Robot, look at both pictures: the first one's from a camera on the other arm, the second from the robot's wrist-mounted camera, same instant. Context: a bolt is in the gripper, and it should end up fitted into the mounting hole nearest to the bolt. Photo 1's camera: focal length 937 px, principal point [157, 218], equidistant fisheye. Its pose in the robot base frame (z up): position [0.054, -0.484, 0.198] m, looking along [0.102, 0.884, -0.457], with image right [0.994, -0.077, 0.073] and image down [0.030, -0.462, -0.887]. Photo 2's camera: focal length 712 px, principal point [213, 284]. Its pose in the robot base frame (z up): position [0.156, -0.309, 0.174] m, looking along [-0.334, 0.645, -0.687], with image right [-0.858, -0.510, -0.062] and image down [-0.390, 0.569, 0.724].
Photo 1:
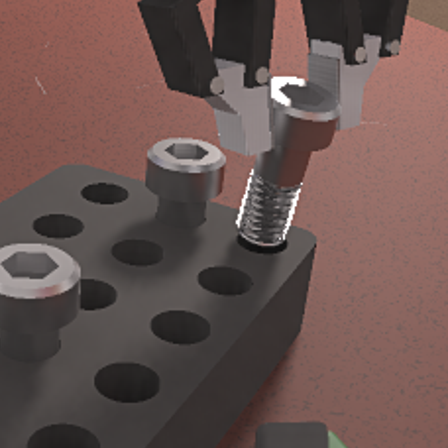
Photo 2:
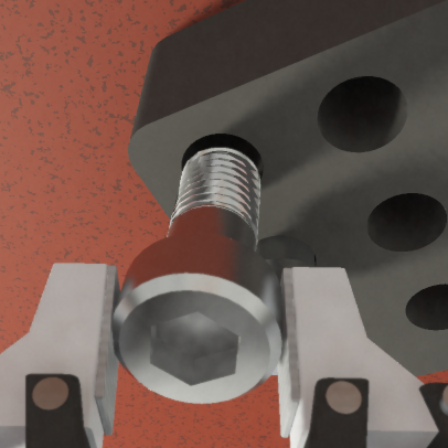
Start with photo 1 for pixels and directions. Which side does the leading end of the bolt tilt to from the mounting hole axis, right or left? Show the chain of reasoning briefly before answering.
Leading end at [260, 233]
30 mm back along its center line: [284, 151]
If it were straight, that would be at [272, 144]
The difference has a component of 13.4 px right
At about 3.36 px/mm, that's 13.4 / 3.36 = 4.0 mm
Its back end leans asin(4.0 / 30) = 8° that way, so its leading end points left
Answer: left

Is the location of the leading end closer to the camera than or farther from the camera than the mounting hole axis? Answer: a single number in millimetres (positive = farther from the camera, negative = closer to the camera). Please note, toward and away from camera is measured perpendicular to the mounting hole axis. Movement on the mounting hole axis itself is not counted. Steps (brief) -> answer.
Photo 1: leading end at [260, 233], mounting hole at [262, 241]
Photo 2: leading end at [221, 181], mounting hole at [222, 168]
Let g be the gap along the axis, d the offset away from photo 1's camera, and s the offset to the right in photo 1
s ≈ -1.1 mm
In photo 1 it looks 2.5 mm out along the axis: 0.88 g + 0.47 d = 2.5
In photo 2 it looks 0.1 mm across the axis (right is positive): -0.66 d - 0.75 s = 0.1
Solving: g = 2.3 mm, d = 1.1 mm
Answer: 1.1

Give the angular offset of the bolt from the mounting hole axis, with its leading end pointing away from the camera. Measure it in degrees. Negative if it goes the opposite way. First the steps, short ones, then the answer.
If it were straight, the bolt would be seen about 63° from end-on
It's seen about 57° from end-on
Its back end leans 63 - 57 = 6° closer to the camera, so its leading end points farther from the camera
Answer: 6

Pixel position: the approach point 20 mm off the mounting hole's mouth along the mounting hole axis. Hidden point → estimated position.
[270, 183]

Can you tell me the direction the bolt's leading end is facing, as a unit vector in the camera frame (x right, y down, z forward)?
[-0.19, 0.81, 0.55]

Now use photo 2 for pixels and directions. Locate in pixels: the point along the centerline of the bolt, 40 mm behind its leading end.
[200, 309]

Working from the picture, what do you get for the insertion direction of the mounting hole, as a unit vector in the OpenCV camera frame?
[0.06, -0.72, 0.69]

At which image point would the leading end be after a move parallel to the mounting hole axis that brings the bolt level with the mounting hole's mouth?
[222, 174]

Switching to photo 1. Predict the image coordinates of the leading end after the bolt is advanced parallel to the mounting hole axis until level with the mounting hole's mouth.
[259, 239]

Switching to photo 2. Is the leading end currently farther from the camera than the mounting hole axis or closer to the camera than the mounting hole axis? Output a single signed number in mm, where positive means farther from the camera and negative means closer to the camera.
1.5

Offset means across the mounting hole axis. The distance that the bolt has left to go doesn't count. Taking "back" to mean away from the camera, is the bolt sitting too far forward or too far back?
too far back
